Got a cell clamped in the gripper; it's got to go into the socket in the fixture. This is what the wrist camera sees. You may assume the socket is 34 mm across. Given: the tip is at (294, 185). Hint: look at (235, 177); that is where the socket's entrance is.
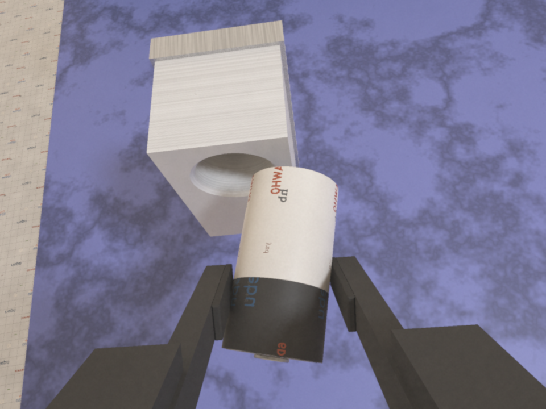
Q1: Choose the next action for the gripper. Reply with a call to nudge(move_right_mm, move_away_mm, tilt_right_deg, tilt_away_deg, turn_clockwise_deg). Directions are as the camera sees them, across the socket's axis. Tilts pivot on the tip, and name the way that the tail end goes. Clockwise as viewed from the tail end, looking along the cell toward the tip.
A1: nudge(-23.5, 14.5, 11, -4, 0)
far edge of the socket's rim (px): (238, 194)
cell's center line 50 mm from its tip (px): (276, 321)
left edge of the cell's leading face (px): (251, 180)
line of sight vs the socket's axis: 61°
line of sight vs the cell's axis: 66°
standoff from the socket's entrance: 13.1 mm
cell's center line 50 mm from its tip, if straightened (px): (306, 321)
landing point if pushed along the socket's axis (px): (291, 156)
